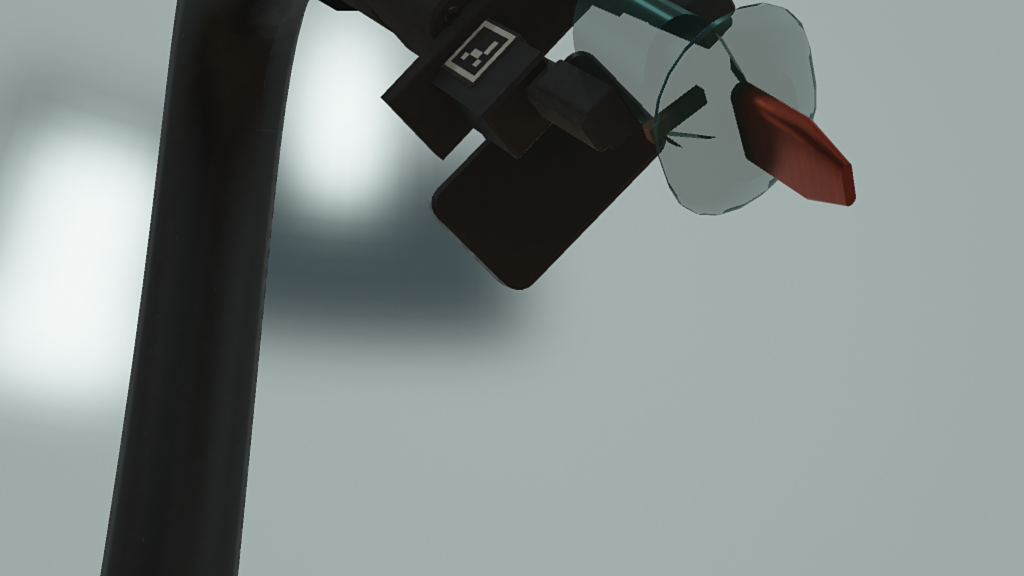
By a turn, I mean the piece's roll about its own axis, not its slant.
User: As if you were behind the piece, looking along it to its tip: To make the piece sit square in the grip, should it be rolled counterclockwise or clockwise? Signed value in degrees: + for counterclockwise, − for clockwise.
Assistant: -10.0

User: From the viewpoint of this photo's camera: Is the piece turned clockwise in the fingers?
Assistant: Yes

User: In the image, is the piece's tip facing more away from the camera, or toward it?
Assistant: Toward
